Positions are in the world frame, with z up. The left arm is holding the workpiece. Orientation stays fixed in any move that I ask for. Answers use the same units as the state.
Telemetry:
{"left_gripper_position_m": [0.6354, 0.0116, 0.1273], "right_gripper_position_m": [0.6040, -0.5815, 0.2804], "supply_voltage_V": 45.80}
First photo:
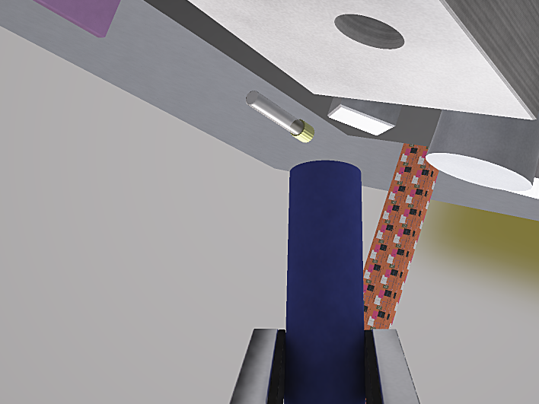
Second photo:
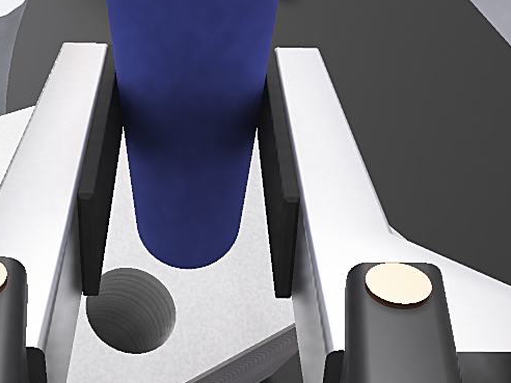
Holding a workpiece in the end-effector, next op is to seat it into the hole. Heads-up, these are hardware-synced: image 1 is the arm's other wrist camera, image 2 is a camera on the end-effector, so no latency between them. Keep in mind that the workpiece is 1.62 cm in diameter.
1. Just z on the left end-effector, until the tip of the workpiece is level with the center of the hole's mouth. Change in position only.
[0.0000, 0.0000, -0.0357]
